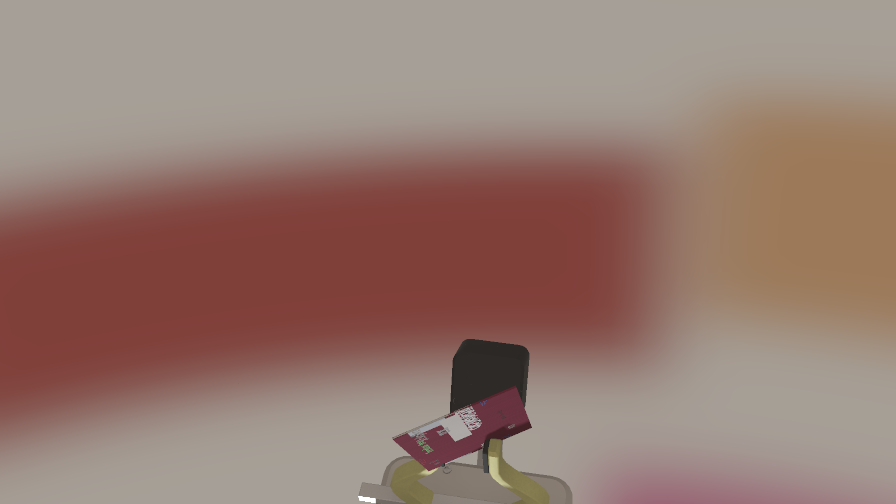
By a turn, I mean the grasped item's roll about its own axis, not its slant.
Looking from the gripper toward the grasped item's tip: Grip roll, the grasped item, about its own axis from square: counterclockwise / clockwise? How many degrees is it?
clockwise, 30 degrees
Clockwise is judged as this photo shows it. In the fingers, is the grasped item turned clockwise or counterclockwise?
counterclockwise
